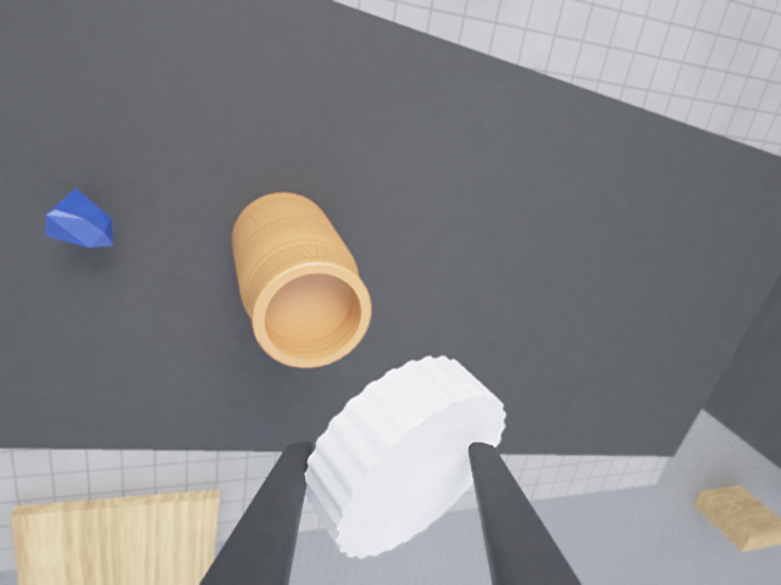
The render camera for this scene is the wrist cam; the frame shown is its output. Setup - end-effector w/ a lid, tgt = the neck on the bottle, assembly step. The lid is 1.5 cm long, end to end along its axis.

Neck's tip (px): (314,318)
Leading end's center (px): (391,436)
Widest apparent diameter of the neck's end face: 115 px
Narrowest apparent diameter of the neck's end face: 99 px
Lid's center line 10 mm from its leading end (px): (415,465)
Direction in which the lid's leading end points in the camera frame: [-0.59, -0.53, 0.61]
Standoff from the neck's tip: 75.9 mm
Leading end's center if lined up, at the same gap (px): (370,456)
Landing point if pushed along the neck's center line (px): (328,304)

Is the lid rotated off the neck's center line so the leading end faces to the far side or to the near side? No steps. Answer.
Near side

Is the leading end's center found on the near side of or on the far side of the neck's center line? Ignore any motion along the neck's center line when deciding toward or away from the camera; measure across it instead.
Near side

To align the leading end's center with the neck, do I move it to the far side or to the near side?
Far side

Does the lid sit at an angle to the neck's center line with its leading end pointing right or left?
Left
